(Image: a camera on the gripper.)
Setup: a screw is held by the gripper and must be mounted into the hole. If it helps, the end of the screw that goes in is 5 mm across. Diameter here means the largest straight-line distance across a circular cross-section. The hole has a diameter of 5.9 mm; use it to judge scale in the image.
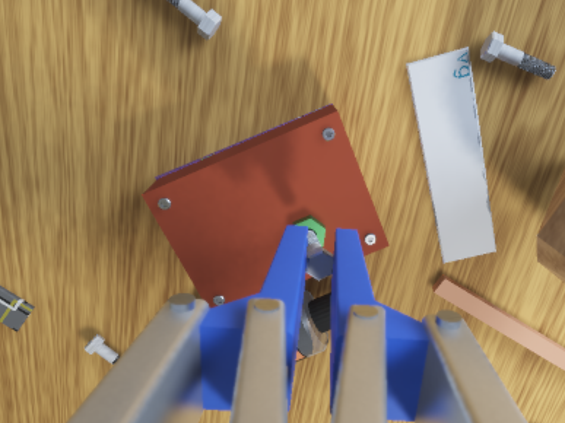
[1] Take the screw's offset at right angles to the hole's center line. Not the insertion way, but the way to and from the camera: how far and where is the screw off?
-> 3 mm too close to the camera
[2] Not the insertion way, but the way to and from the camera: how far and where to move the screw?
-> 3 mm farther from the camera
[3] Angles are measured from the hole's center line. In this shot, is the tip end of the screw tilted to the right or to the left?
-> It's tilted to the left.
